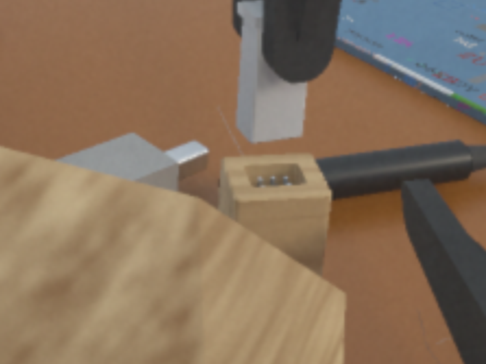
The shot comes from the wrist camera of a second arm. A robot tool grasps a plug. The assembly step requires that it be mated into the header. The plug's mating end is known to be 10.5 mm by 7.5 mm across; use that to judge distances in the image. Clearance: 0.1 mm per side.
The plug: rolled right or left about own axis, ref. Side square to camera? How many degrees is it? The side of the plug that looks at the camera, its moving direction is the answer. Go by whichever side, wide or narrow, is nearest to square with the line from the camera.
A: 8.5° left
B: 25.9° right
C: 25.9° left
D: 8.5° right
B

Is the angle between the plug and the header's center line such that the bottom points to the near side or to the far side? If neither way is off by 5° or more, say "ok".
ok

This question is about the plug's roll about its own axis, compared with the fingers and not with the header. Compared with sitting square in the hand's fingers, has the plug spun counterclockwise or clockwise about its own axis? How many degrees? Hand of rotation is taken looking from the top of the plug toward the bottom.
0.0°

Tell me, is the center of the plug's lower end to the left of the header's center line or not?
Yes

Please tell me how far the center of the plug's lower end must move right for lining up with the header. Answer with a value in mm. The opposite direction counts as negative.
1.9

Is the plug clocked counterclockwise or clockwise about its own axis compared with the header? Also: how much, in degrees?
11.0° counterclockwise

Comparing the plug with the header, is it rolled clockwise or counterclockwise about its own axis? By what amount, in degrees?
11.0° counterclockwise
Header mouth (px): (275, 174)
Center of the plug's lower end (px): (268, 131)
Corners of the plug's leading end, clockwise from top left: (234, 126), (286, 119), (303, 137), (250, 144)
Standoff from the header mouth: 9.3 mm
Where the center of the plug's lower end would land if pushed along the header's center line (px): (265, 175)
